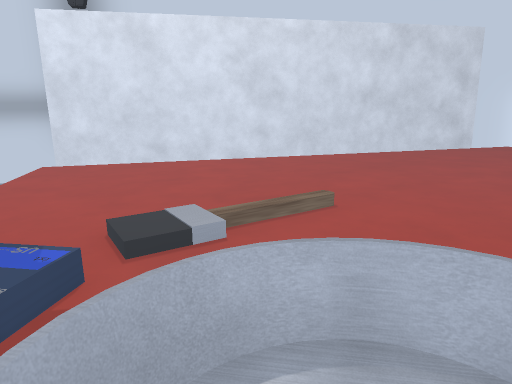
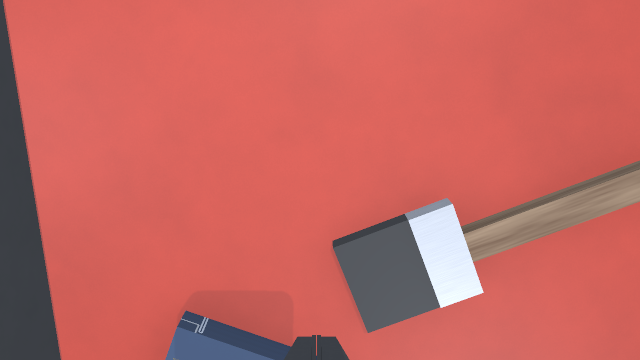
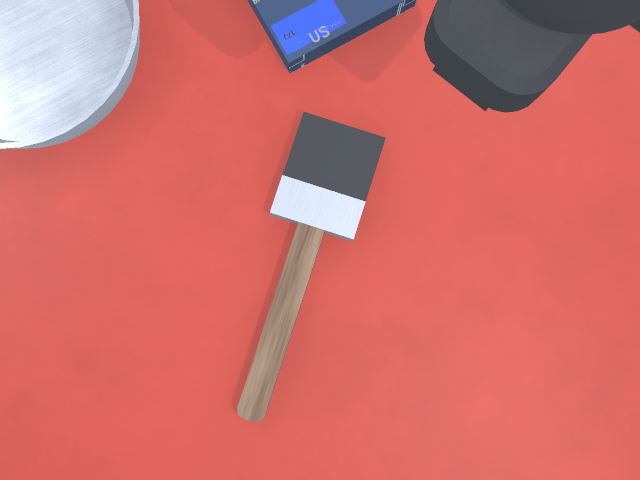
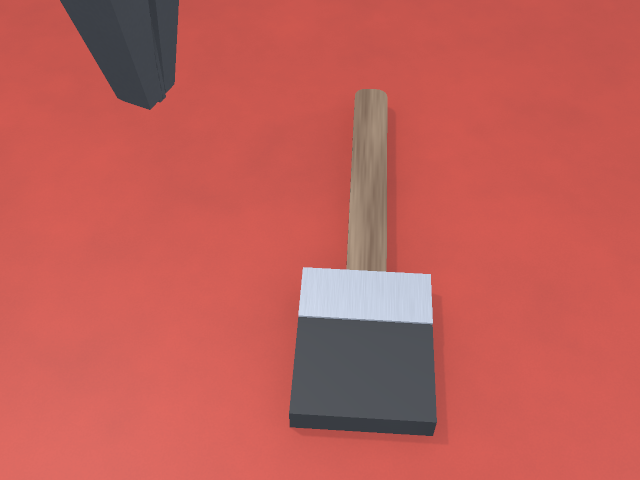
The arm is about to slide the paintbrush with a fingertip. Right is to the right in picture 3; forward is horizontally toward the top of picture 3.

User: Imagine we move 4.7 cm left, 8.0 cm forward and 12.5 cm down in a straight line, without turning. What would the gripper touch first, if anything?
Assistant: Nothing
